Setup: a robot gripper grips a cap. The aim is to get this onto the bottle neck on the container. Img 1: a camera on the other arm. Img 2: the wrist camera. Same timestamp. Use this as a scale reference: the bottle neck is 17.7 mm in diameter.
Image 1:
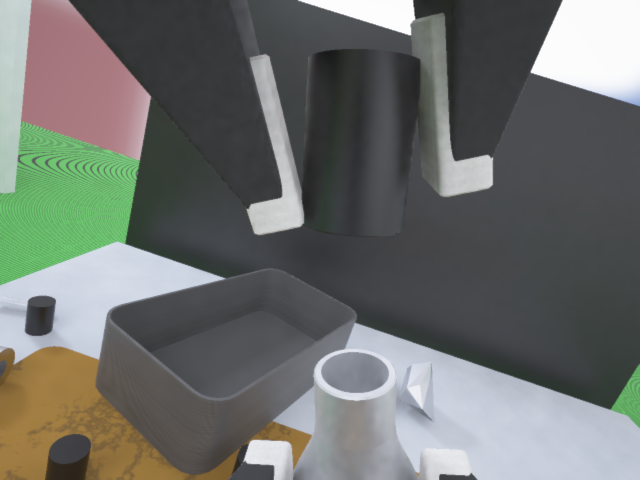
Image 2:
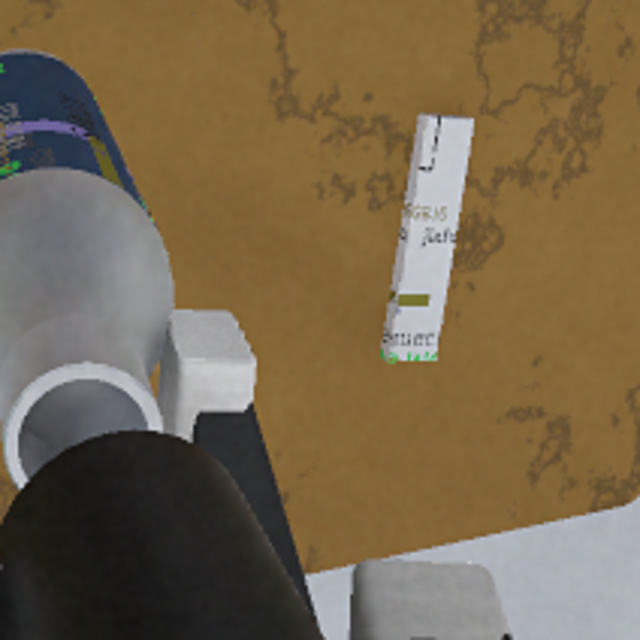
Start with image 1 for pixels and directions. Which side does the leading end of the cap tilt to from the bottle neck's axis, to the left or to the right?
Left
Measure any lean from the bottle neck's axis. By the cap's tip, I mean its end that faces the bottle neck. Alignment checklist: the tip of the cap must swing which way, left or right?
right
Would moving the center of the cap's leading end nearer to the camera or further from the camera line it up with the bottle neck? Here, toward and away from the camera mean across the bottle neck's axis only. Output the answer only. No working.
Nearer
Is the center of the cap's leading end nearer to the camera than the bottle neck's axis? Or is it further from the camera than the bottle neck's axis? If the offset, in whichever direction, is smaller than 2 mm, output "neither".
Further
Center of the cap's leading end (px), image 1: [351, 224]
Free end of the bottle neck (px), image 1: [354, 370]
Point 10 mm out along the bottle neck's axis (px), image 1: [354, 328]
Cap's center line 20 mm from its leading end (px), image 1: [359, 126]
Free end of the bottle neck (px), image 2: [83, 443]
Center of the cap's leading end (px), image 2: [123, 557]
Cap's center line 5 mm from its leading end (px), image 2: [138, 599]
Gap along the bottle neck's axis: 30.4 mm
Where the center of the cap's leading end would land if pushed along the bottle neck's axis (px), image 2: [82, 372]
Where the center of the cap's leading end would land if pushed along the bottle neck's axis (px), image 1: [352, 350]
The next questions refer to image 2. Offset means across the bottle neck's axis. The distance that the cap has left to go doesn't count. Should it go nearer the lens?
No
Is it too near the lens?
Yes
